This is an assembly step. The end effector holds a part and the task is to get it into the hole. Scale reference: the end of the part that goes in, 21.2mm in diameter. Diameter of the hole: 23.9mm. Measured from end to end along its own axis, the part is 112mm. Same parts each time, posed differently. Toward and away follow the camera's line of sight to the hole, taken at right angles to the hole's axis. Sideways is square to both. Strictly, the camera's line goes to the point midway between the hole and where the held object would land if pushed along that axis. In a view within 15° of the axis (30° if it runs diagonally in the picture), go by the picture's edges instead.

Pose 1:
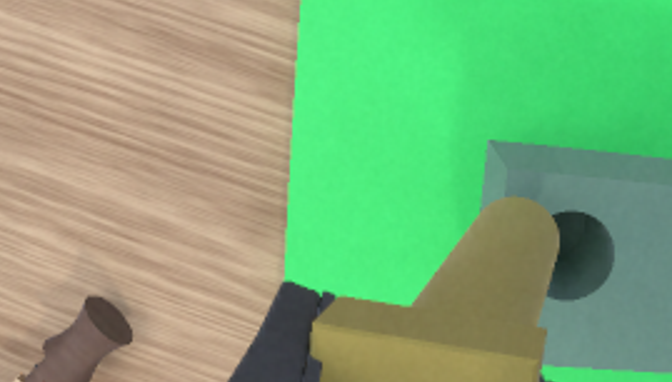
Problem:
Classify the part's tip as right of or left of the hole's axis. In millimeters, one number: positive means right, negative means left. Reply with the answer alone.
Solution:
-9

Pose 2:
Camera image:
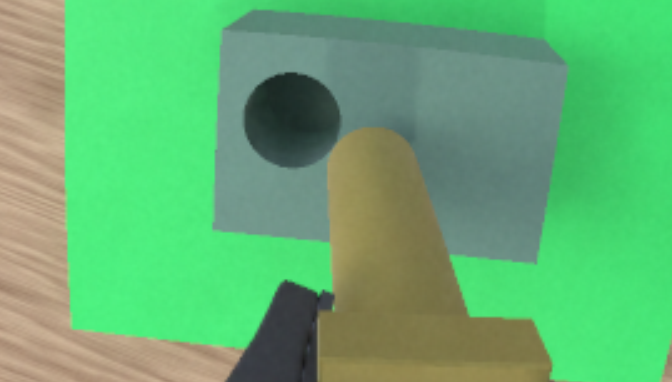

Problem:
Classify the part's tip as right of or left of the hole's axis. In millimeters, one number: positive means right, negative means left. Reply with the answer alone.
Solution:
+22

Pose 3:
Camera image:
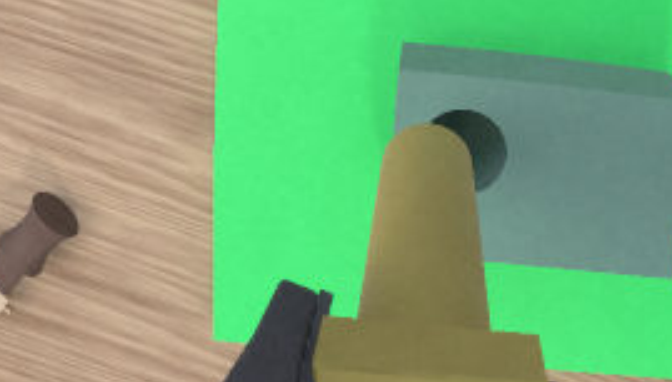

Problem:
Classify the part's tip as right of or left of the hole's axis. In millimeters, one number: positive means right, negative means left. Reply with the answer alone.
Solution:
-9

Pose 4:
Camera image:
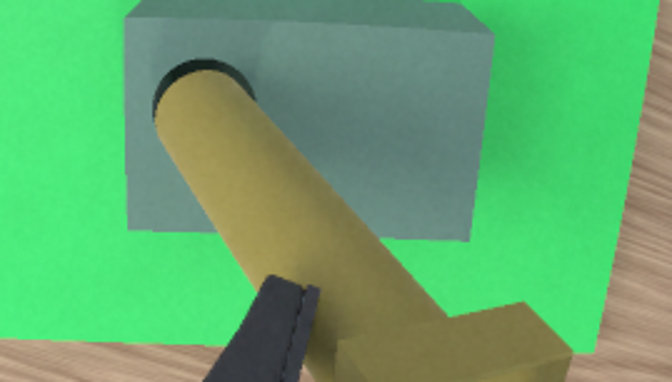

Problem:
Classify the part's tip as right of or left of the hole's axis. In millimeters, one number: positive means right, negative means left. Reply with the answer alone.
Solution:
0

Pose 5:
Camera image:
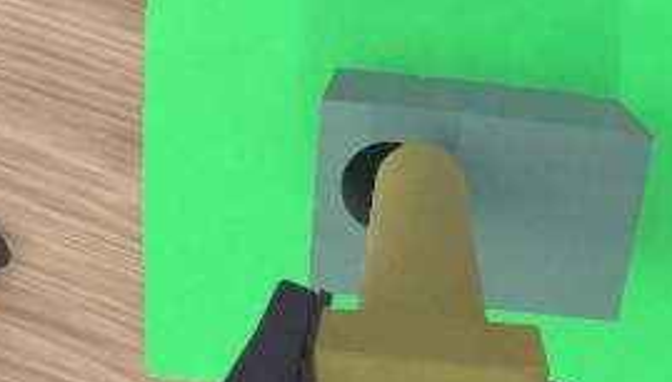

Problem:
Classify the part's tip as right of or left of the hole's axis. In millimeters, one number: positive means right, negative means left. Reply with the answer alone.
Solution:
+8

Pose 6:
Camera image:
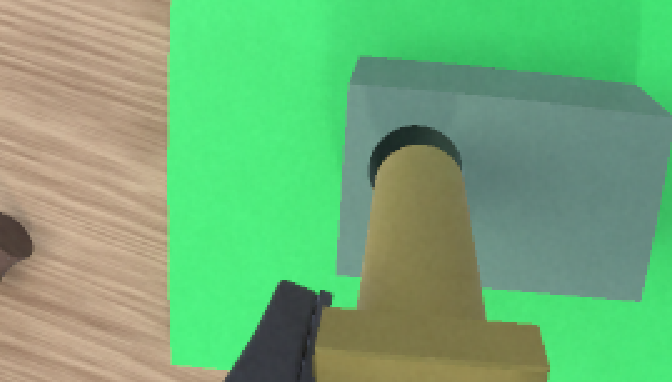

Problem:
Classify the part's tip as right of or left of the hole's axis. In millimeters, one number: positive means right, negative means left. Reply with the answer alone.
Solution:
+1

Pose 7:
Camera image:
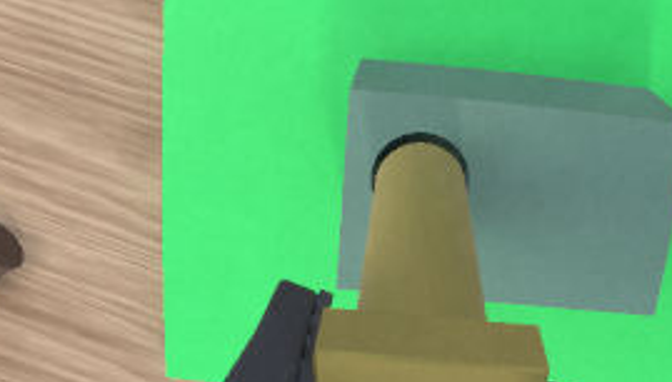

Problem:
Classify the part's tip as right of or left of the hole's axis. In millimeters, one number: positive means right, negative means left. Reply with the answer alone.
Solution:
0

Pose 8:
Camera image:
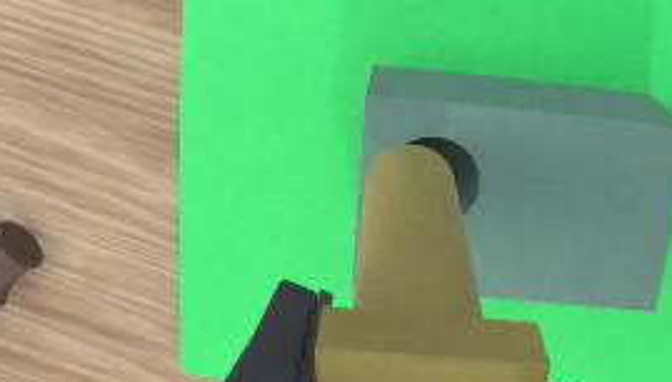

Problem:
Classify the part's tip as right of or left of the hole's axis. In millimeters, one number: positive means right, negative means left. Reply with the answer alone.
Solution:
-5
